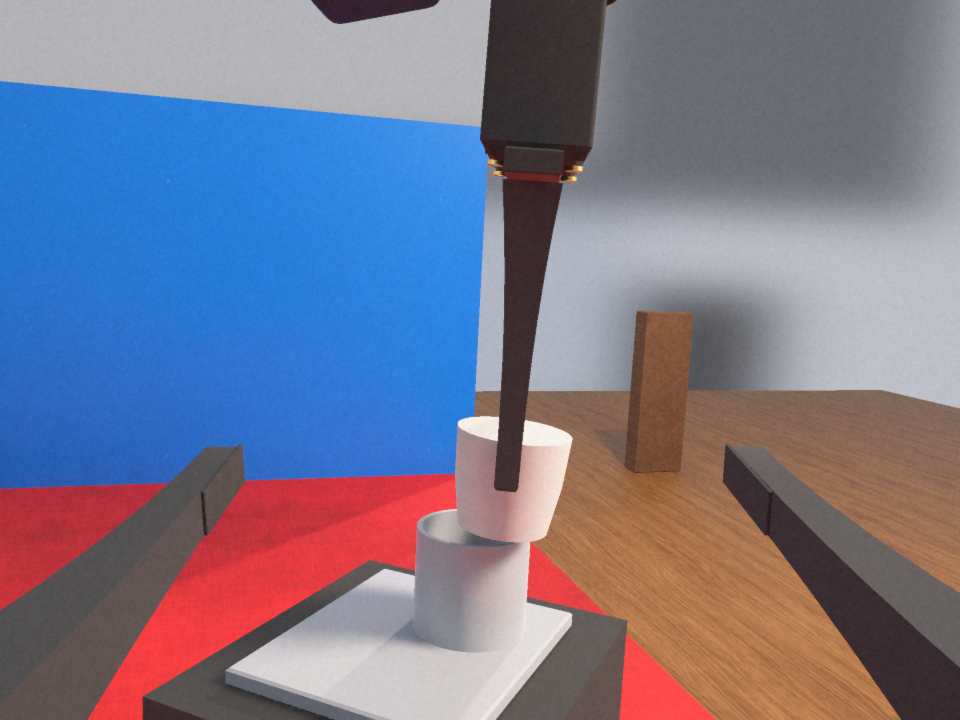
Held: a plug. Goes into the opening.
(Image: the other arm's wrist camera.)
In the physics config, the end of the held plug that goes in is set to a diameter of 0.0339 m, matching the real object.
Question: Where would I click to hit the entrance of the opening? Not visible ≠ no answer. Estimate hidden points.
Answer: (473, 526)
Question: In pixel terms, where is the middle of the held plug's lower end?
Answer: (502, 525)
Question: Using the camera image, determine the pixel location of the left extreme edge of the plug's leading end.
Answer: (457, 519)
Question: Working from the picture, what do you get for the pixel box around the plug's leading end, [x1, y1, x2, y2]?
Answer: [457, 510, 546, 542]
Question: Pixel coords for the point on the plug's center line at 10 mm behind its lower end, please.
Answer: (506, 495)
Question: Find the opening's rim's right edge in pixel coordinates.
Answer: (525, 529)
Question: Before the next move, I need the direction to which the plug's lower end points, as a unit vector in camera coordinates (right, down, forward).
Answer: [-0.12, 0.98, 0.14]
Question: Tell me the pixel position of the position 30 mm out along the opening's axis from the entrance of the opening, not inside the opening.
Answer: (478, 438)
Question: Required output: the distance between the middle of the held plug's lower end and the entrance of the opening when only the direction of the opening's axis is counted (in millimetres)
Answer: 5.6
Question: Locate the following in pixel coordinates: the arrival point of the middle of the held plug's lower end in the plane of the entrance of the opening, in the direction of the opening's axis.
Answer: (501, 542)
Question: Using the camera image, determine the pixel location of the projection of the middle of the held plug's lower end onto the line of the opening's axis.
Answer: (474, 510)
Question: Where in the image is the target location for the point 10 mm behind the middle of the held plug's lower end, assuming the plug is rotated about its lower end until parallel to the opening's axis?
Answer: (503, 494)
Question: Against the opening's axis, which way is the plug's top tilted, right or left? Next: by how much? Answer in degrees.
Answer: 4° right
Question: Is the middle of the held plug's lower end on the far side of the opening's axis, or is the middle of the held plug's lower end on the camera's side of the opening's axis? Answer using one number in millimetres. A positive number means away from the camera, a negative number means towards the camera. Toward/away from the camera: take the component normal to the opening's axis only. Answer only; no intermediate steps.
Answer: -13.3
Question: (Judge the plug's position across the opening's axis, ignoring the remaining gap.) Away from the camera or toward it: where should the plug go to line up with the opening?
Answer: Away from it
